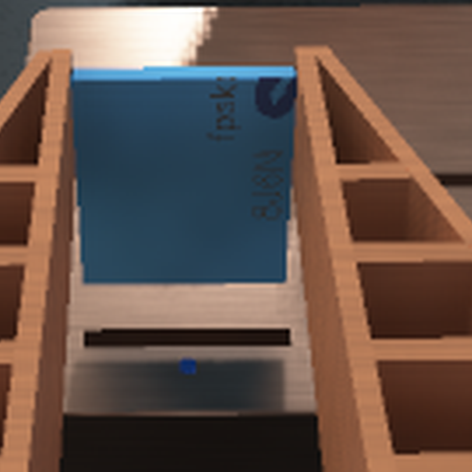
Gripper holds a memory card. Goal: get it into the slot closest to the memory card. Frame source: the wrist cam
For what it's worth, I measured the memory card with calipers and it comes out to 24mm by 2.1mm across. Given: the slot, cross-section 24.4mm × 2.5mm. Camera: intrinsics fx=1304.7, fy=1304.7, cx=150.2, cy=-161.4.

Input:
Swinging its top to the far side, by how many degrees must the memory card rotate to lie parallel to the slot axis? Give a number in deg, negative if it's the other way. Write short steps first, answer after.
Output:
If it were straight, the memory card would be seen about 41° from end-on
It's seen about 41° from end-on
Its top leans 41 - 41 = 0°
=> 0
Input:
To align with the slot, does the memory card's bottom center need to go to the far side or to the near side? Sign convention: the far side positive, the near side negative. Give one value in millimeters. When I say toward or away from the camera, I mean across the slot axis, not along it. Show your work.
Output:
Bottom at (183, 278), slot at (187, 337)
Gap along the axis ≈ 5.1 mm
Pushed straight in, it lands at (183, 307)
Its miss has a component of 30.5 px to the far side
Scale that way ≈ 6.96 px/mm
Offset = 30.5 / 6.96 = 4.4 mm
=> -4.4
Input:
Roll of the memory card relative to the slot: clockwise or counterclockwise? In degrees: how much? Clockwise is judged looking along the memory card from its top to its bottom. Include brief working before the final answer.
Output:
Across its bottom, its midline runs from (83, 279) to (284, 277)
Matched to the slot, that would run from (83, 279) to (284, 277)
So it's rolled about 0°
=> 0°
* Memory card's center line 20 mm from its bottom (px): (183, 155)
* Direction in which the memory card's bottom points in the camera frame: [0.01, 0.86, 0.51]
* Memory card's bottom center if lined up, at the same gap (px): (187, 308)
